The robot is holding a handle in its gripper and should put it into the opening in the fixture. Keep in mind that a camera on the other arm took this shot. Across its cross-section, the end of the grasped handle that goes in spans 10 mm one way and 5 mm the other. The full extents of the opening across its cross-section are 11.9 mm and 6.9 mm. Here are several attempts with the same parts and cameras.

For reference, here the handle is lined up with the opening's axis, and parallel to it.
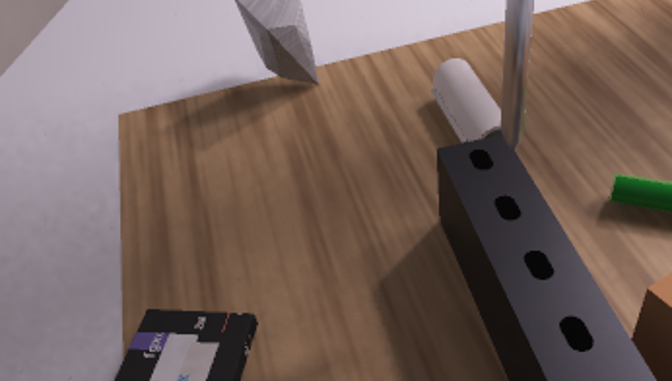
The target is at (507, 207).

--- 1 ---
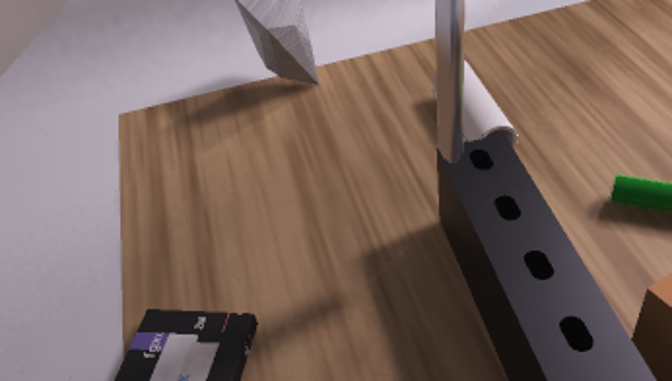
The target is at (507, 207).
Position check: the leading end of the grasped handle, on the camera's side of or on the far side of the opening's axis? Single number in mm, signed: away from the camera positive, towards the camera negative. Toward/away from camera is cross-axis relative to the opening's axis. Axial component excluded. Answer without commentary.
15.3
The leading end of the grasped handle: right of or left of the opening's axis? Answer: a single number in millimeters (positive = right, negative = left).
-19.0

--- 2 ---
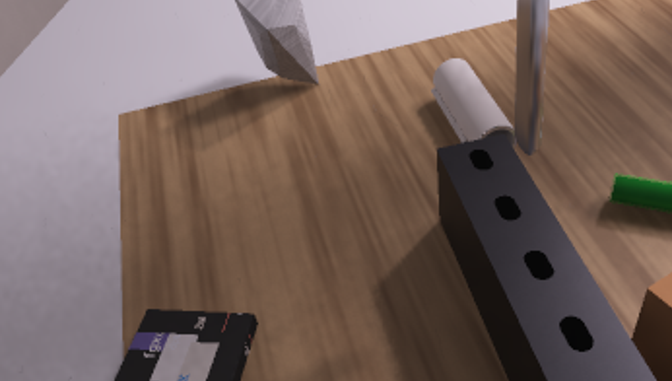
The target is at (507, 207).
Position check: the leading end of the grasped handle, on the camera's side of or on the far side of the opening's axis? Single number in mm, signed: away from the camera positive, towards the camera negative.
-0.3
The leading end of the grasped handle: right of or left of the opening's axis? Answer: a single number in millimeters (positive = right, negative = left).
4.7

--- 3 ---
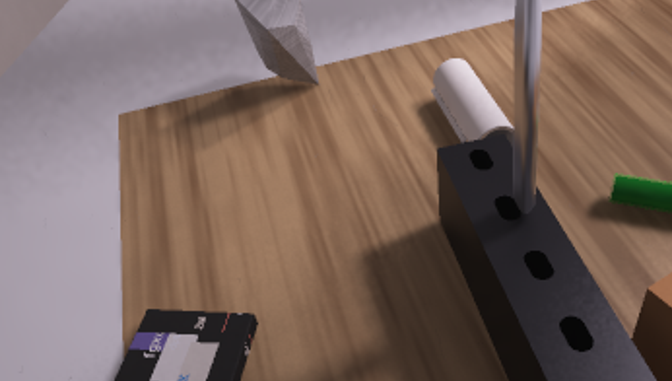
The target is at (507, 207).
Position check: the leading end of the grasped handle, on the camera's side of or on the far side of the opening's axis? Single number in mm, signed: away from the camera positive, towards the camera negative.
-1.6
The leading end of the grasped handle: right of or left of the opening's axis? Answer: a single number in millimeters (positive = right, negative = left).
5.1
